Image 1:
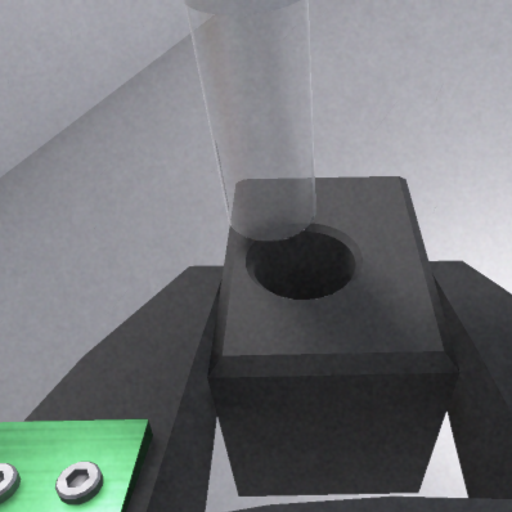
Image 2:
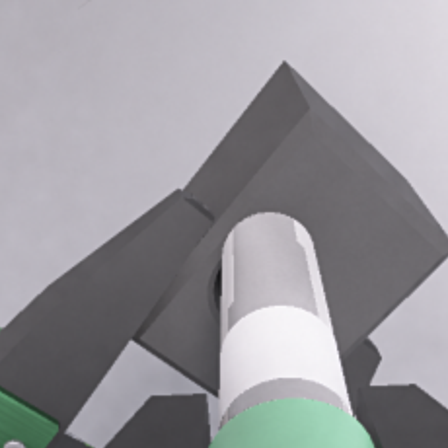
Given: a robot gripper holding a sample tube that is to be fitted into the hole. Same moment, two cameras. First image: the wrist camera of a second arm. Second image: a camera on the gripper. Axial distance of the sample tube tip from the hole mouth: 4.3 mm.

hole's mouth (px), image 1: (304, 258)
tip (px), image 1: (272, 215)
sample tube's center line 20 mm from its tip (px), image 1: (260, 114)
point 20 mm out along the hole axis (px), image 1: (301, 160)
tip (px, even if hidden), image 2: (268, 256)
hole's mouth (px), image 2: (263, 294)
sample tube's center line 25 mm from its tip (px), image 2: (274, 320)
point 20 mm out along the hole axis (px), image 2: (272, 344)
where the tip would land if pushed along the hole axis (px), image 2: (266, 246)
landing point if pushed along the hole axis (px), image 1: (273, 234)
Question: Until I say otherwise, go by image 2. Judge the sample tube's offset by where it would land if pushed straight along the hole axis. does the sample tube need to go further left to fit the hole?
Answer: yes
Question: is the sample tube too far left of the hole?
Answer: no
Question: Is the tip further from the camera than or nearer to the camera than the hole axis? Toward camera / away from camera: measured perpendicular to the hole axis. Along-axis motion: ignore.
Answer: nearer
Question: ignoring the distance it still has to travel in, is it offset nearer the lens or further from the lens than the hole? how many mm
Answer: nearer the lens, 9.1 mm
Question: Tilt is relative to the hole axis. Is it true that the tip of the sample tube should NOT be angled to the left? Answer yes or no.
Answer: no
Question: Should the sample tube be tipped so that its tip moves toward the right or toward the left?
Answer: Its tip should move toward the left.
